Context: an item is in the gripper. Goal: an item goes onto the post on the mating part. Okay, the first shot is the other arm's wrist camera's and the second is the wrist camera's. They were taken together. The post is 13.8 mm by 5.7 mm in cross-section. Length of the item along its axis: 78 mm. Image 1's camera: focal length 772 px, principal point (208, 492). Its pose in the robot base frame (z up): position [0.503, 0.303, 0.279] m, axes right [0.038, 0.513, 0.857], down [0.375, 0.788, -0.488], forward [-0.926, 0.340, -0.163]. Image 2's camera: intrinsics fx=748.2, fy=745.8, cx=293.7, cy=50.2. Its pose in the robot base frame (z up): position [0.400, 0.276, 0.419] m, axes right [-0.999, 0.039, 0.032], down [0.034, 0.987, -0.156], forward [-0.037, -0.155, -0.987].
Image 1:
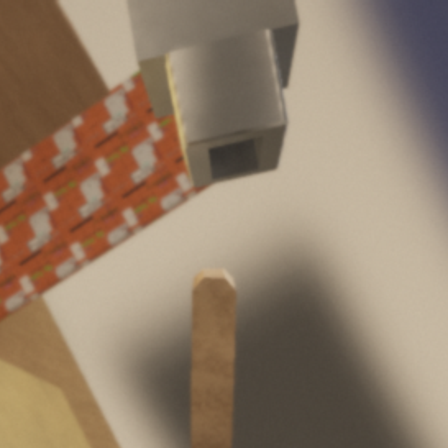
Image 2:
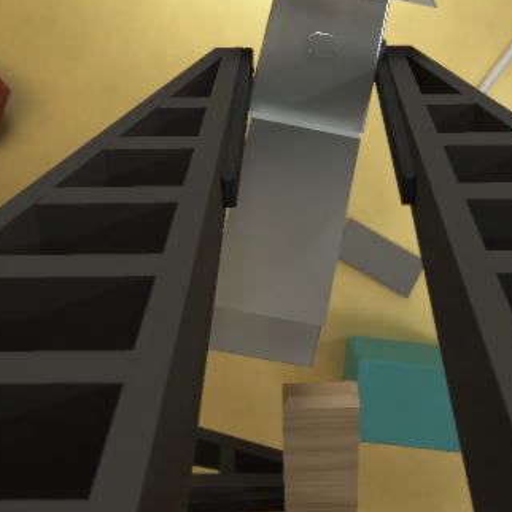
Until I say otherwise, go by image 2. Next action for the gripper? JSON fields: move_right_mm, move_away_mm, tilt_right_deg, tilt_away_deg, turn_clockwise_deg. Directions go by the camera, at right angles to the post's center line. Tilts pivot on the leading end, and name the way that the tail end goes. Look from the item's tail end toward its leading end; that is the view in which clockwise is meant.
{"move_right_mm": 11.0, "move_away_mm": 2.0, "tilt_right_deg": -13, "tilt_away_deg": -13, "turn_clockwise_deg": -1}
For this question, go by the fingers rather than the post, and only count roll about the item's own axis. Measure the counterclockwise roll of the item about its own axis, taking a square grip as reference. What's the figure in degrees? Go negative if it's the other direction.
1
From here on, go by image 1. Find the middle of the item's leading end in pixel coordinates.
(235, 159)
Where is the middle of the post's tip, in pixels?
(213, 273)
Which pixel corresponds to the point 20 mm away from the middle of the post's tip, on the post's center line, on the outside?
(217, 112)
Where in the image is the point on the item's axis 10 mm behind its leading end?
(218, 70)
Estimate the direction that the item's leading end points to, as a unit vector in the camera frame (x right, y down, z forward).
[0.20, 0.97, 0.15]
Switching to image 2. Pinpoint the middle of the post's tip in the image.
(320, 389)
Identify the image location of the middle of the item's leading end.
(255, 338)
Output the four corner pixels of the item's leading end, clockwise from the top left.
(201, 310), (310, 330), (313, 369), (194, 347)
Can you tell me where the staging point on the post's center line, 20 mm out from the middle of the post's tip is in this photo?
(319, 301)
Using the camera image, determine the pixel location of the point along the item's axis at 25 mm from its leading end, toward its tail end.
(285, 202)
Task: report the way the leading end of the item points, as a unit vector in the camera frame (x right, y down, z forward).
[-0.21, 0.96, 0.17]
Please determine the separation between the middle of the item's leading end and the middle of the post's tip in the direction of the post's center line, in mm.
14.2
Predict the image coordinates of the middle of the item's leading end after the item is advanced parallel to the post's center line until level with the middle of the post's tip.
(258, 400)
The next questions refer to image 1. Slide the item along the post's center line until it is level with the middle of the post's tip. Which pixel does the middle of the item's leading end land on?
(231, 283)
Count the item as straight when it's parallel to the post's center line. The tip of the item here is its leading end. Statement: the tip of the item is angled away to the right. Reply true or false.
true
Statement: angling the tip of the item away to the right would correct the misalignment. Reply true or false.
false
